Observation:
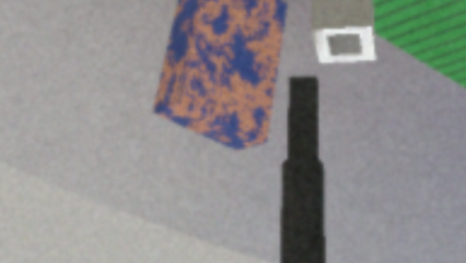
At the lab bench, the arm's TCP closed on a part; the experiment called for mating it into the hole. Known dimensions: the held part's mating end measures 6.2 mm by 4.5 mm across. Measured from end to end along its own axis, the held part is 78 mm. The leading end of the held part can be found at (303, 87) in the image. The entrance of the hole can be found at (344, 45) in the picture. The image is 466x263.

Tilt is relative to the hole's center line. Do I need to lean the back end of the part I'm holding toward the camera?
No.
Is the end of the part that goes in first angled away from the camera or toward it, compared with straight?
away
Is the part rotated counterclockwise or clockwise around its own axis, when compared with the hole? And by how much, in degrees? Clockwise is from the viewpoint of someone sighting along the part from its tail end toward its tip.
Hard to tell from this view: somewhere between 21° clockwise and 8° counterclockwise. A closer look or another angle would help.
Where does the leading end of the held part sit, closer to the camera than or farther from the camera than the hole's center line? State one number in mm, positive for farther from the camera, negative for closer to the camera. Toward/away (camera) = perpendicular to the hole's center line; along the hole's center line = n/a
9.8
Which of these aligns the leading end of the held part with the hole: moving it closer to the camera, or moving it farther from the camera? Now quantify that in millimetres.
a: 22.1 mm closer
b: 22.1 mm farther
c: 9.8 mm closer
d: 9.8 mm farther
c
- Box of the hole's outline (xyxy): [325, 33, 362, 56]
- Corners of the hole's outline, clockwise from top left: (325, 35), (359, 33), (362, 55), (330, 56)
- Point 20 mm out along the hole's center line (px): (346, 176)
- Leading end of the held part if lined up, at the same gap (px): (344, 58)
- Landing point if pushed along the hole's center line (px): (303, 75)
